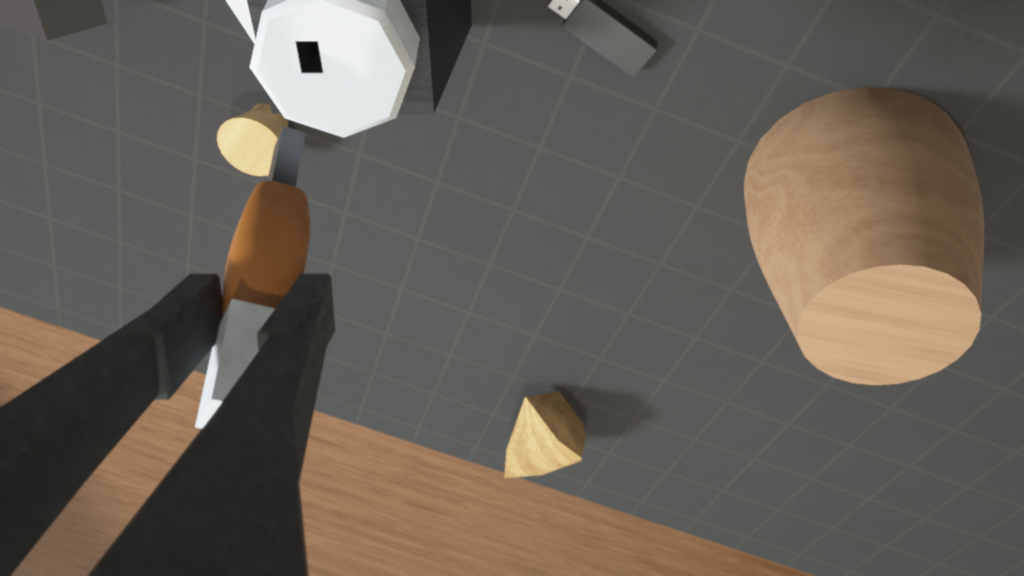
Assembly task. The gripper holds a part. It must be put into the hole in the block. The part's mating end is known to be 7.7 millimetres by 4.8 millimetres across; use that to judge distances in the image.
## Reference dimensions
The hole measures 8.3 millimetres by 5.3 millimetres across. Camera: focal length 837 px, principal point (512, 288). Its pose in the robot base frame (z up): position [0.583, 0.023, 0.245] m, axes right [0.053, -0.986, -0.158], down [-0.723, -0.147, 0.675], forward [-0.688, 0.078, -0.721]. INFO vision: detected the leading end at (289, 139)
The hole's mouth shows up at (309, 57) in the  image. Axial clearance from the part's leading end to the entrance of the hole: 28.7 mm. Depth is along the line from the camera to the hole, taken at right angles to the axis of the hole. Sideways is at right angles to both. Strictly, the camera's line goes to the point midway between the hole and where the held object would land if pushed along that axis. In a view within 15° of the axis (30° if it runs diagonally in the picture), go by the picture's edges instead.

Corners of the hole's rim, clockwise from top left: (295, 41), (318, 41), (323, 73), (301, 73)
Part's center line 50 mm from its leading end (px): (248, 354)
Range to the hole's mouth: 20.9 cm
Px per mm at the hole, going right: 4.5
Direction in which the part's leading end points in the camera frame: [0.03, -0.88, 0.47]
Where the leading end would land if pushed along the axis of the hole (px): (313, 72)
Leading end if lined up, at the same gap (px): (285, 123)
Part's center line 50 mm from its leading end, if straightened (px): (232, 302)
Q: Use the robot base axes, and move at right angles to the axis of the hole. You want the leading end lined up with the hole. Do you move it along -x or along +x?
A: +x
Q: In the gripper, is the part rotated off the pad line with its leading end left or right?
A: Right
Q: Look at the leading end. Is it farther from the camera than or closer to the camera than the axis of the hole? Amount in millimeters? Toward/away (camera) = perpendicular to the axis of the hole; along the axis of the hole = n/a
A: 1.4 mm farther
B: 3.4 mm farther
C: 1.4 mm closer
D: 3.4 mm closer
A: B
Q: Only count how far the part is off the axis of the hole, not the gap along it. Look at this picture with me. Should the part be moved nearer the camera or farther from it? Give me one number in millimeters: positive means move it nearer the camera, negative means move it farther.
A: +3.4 mm
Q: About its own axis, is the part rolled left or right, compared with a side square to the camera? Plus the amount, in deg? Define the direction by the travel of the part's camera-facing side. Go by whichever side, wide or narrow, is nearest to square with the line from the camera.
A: Right, 8°
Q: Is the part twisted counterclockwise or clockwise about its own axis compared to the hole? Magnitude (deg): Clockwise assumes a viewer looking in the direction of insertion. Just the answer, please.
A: Clockwise, 27°
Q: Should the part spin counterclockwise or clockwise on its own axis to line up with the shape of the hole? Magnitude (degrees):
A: Counterclockwise, 27°
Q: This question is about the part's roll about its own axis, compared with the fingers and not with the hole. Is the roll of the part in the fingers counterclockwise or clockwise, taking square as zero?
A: Clockwise
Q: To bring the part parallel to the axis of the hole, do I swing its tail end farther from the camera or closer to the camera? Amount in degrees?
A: Closer, 17°
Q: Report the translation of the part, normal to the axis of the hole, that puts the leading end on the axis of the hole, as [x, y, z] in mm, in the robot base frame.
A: [3.9, 0.4, 0.0]
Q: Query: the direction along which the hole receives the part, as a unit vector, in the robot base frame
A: [-0.01, 0.16, -0.99]
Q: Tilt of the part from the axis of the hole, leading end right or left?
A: Left
